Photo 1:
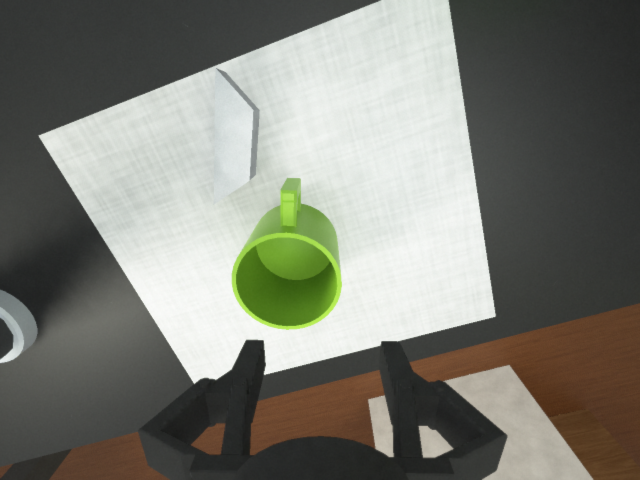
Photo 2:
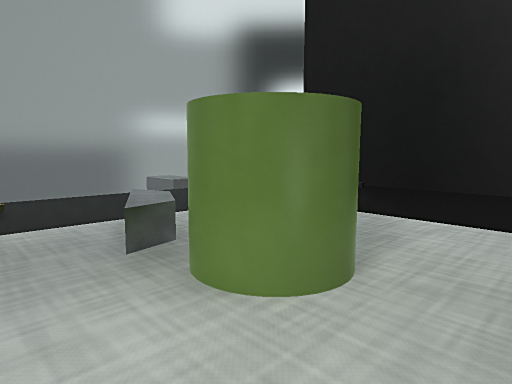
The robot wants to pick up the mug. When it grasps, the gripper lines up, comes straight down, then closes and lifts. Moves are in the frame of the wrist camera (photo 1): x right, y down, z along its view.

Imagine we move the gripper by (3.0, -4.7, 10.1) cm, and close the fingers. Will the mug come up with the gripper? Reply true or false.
true
